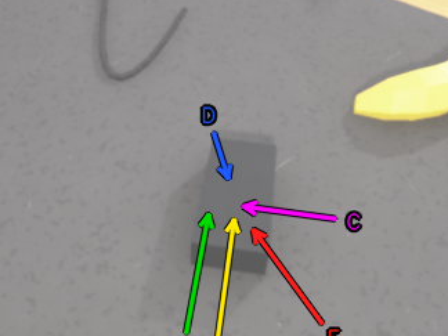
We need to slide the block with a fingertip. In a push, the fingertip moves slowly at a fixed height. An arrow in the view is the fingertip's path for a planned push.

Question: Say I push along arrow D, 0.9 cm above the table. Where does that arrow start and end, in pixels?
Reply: From (213, 133) to (228, 178)

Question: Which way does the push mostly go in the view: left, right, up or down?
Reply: down

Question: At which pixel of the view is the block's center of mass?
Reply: (236, 200)

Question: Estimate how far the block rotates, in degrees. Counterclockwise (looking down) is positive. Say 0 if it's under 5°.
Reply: 0
